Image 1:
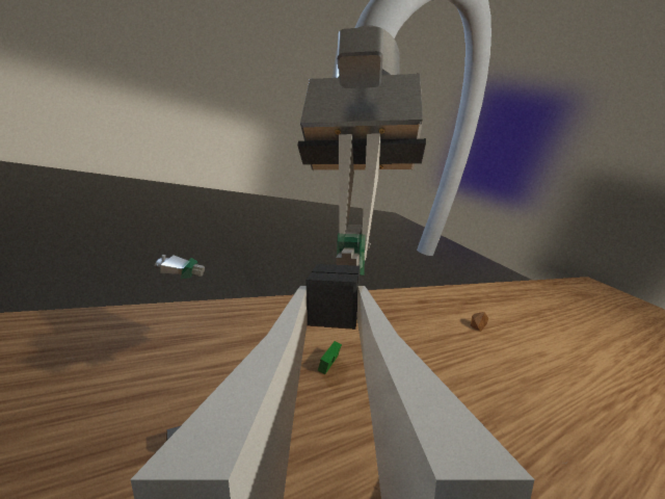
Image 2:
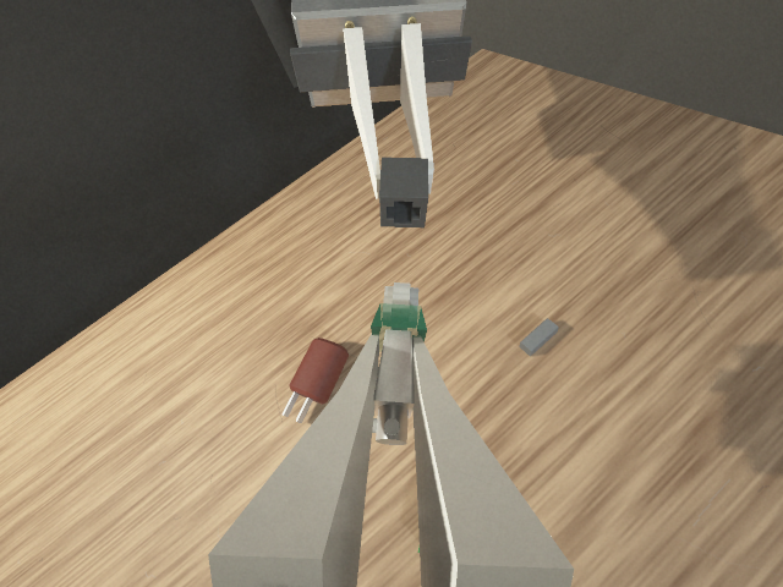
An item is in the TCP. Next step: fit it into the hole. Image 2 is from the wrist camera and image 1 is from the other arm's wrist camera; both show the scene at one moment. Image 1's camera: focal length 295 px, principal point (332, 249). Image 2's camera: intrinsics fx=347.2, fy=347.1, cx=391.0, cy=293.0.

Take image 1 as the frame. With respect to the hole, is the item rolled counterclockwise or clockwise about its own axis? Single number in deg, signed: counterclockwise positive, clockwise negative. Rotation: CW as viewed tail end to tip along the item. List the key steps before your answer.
Across its tip, its midline runs from (336, 262) to (356, 263)
Matched to the hole, that would run from (336, 262) to (356, 263)
So it's rolled about 0°
Answer: 0

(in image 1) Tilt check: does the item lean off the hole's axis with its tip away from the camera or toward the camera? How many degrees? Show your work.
Tip at (346, 262)
50 mm back along its center line: (355, 244)
If it were straight, that would be at (353, 244)
The difference has a component of 0.9 px toward the camera
At about 1.27 px/mm, that's 0.9 / 1.27 = 0.7 mm
Its tail end leans asin(0.7 / 50) = 1° that way, so its tip points away from the camera
Answer: away, 1°

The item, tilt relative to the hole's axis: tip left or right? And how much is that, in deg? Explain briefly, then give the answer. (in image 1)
Tip at (346, 262)
50 mm back along its center line: (355, 244)
If it were straight, that would be at (353, 244)
The difference has a component of 2.7 px right
At about 1.31 px/mm, that's 2.7 / 1.31 = 2.1 mm
Its tail end leans asin(2.1 / 50) = 2° that way, so its tip points left
Answer: left, 2°

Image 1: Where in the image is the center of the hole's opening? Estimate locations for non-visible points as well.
(338, 285)

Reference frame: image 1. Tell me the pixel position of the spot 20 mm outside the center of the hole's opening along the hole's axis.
(342, 272)

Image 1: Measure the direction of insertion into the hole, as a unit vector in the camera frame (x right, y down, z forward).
[-0.15, 0.23, -0.96]

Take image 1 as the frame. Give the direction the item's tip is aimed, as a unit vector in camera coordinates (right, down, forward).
[-0.19, 0.23, -0.95]

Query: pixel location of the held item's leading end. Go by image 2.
(401, 290)

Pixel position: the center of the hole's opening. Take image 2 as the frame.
(403, 213)

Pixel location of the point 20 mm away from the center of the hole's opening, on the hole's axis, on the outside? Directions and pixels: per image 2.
(402, 251)

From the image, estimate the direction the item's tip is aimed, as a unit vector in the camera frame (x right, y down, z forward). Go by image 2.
[0.07, -0.89, 0.45]

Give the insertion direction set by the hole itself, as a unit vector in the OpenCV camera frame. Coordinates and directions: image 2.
[0.03, -0.89, 0.45]

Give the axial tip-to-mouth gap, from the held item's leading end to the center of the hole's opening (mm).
38.1 mm

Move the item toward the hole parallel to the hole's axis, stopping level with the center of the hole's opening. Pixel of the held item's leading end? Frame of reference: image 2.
(403, 213)

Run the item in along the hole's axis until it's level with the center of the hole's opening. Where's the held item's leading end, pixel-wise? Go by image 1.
(338, 285)

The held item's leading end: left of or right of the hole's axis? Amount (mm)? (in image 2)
0.0 mm

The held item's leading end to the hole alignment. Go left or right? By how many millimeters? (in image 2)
0.0 mm
